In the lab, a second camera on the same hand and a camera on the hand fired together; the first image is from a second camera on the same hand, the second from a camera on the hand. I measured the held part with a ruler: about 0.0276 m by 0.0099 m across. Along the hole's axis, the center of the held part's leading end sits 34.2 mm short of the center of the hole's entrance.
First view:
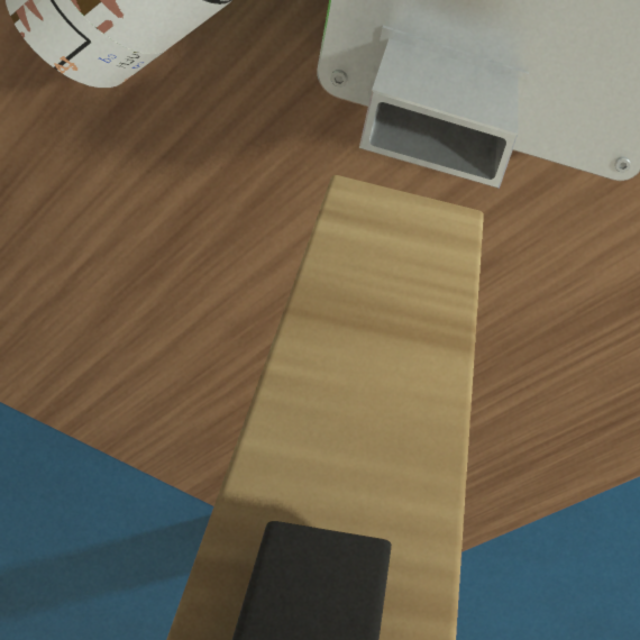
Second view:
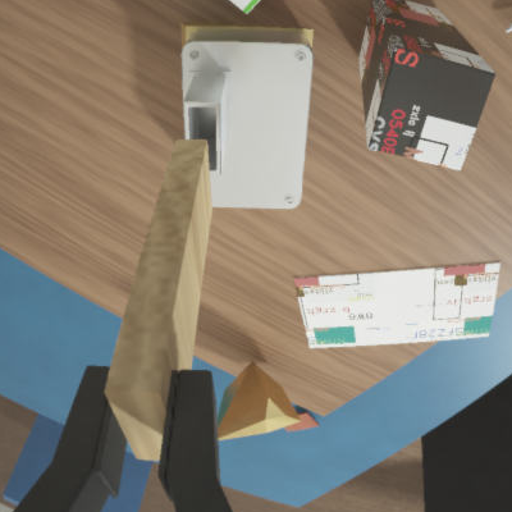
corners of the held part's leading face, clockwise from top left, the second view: [175, 139], [207, 139], [212, 211], [183, 212]
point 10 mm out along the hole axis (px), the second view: [200, 152]
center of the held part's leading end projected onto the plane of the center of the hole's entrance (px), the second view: [205, 130]
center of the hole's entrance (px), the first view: [438, 142]
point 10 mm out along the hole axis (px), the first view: [434, 164]
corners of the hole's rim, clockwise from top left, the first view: [378, 100], [508, 139], [493, 180], [368, 144]
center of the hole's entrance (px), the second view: [202, 139]

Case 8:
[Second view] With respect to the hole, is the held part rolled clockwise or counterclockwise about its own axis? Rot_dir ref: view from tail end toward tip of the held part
counterclockwise
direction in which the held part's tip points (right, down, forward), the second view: [-0.02, -0.63, 0.77]
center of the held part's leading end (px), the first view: [404, 216]

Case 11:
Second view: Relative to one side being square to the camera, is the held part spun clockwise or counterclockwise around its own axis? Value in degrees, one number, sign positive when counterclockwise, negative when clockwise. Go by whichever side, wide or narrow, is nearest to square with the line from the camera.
15.4
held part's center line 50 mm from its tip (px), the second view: [171, 286]
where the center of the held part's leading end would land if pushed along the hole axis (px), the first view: [421, 132]

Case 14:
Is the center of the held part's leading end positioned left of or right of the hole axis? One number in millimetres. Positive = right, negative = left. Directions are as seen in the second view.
0
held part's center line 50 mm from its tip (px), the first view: [364, 409]
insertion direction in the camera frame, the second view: [-0.02, -0.63, 0.77]

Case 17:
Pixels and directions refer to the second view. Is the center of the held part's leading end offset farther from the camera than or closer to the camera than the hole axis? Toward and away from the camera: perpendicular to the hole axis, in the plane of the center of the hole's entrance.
closer

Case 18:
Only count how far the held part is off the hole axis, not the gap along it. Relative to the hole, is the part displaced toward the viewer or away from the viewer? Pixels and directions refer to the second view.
Toward the viewer
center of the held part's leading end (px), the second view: [194, 177]
